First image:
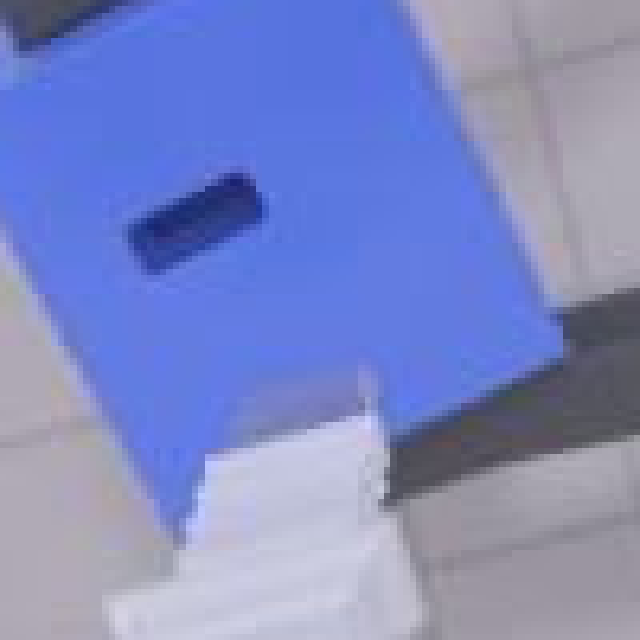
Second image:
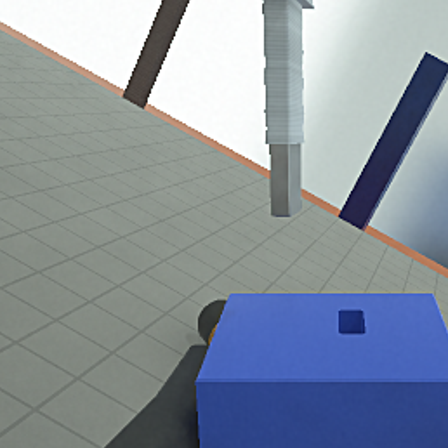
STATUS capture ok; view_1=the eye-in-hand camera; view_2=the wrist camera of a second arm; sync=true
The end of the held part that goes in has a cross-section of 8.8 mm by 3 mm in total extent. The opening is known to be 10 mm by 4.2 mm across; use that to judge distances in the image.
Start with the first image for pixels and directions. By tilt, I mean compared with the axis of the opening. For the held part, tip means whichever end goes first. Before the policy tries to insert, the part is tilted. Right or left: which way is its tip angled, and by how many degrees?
Right, 7 degrees
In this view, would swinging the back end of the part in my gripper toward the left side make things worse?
Yes
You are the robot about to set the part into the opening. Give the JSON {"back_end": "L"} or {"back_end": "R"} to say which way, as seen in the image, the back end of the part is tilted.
{"back_end": "L"}
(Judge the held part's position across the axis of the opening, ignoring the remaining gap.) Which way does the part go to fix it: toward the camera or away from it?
Toward the camera, 7.3 mm.
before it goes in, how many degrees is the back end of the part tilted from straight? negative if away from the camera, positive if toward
-4°
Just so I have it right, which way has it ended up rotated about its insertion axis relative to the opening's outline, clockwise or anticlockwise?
Clockwise
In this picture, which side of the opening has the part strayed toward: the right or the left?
It has strayed toward the right.
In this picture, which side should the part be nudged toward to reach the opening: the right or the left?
It should be nudged toward the left.
